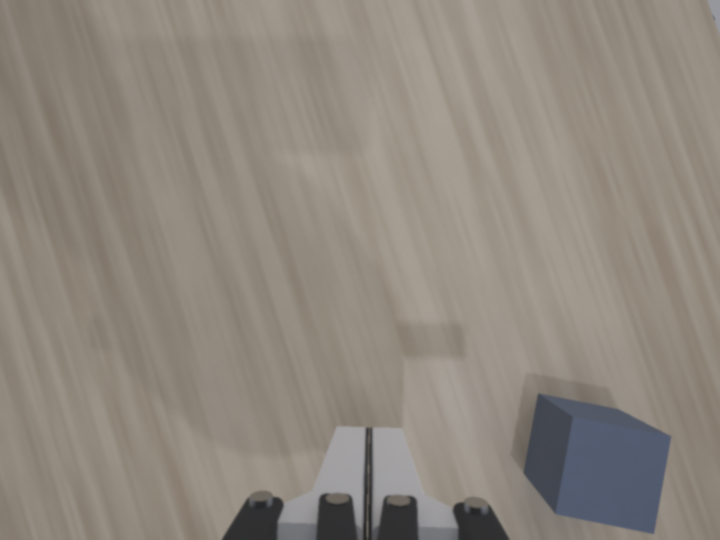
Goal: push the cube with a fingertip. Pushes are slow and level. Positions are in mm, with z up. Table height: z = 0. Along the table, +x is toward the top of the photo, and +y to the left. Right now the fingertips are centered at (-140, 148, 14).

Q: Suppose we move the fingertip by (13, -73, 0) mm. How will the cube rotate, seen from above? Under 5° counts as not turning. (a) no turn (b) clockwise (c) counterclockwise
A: b
